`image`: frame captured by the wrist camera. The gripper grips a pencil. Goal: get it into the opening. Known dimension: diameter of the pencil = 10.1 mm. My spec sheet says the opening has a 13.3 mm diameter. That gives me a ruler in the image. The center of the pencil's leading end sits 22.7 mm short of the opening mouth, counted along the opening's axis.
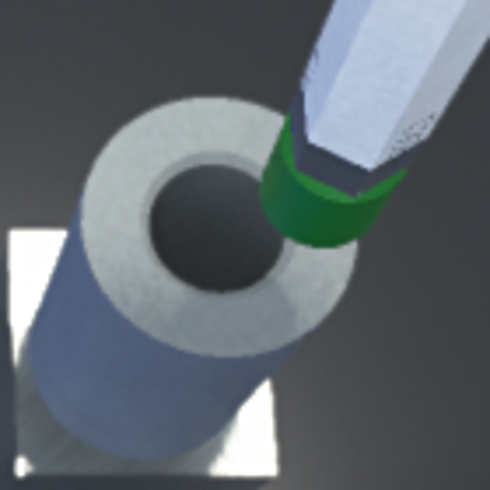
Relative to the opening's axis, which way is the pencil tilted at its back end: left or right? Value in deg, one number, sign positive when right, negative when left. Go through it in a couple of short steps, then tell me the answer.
Lower end at [318, 196]
30 mm back along its center line: [398, 40]
If it were straight, that would be at [431, 44]
The difference has a component of 31.7 px left
At about 14.36 px/mm, that's 31.7 / 14.36 = 2.2 mm
Its back end leans asin(2.2 / 30) = 4° that way, so its lower end points right
Answer: -4
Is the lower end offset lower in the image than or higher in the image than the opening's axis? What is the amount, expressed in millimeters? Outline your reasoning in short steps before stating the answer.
Lower end at [318, 196], opening at [218, 224]
Gap along the axis ≈ 22.7 mm
Pushed straight in, it lands at [256, 280]
Its miss has a component of 55.7 px toward the bottom of the picture
Scale that way ≈ 9.86 px/mm
Offset = 55.7 / 9.86 = 5.6 mm
Answer: Lower, 5.6 mm
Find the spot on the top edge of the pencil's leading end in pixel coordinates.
[314, 151]
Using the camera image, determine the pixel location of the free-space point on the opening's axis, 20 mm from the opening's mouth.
[267, 146]
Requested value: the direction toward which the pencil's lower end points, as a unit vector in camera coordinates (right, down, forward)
[0.07, 0.30, 0.95]
